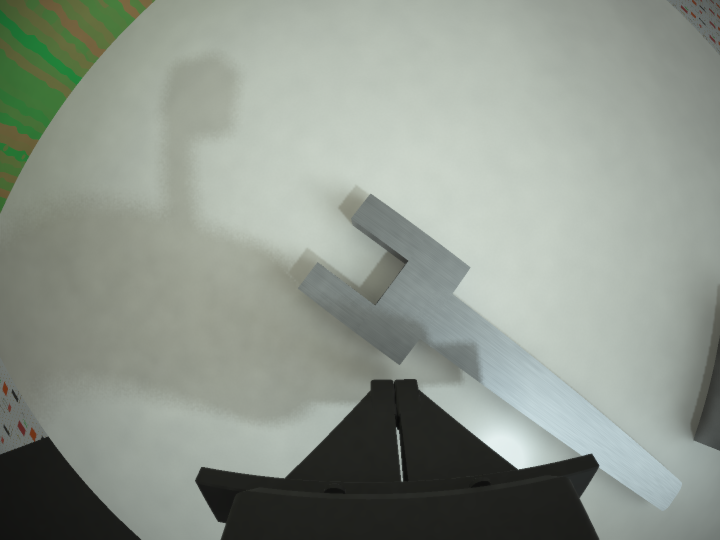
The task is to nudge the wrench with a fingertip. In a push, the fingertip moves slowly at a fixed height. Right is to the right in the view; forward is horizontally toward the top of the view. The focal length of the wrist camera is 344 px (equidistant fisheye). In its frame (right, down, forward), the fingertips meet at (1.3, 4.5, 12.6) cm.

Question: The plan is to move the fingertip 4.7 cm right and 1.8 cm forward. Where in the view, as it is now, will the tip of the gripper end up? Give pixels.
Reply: (510, 336)

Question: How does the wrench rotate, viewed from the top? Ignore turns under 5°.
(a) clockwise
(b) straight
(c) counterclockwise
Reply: a

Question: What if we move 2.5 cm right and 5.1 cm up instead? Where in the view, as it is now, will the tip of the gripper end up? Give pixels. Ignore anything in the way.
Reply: (504, 430)
